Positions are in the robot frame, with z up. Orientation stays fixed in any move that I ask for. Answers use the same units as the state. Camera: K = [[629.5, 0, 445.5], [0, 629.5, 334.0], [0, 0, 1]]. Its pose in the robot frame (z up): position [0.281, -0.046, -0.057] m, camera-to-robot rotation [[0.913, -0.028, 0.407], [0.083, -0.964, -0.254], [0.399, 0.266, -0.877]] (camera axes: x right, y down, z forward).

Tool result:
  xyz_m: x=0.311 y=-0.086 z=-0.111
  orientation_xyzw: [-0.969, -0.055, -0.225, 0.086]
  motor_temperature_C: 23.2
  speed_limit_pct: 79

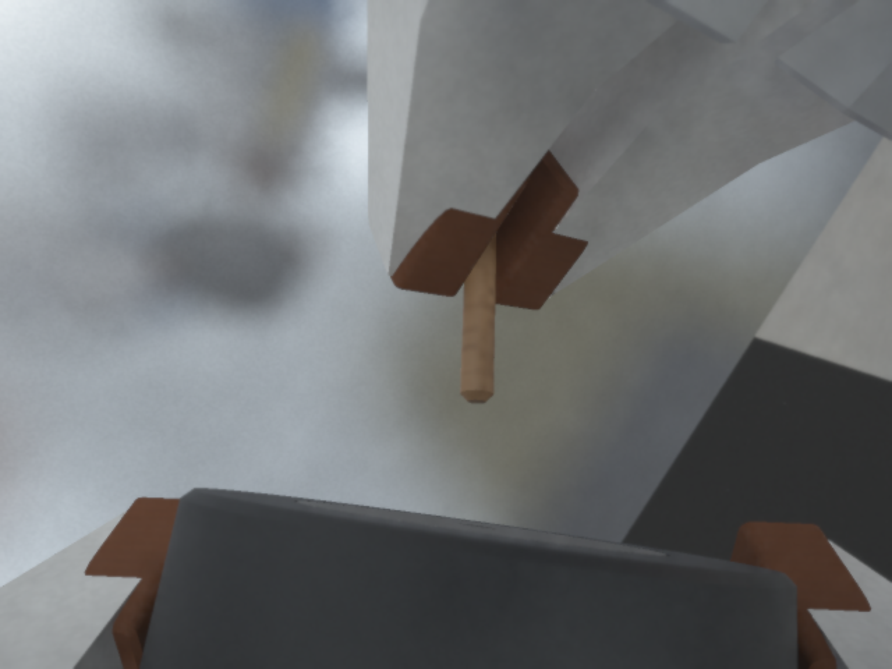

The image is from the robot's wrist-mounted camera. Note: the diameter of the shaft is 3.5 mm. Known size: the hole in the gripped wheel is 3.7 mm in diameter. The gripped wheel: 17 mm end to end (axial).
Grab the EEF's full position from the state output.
x=0.311 y=-0.086 z=-0.111

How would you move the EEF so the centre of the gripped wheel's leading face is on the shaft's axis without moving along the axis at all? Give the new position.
x=0.310 y=-0.085 z=-0.110

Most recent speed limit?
79%
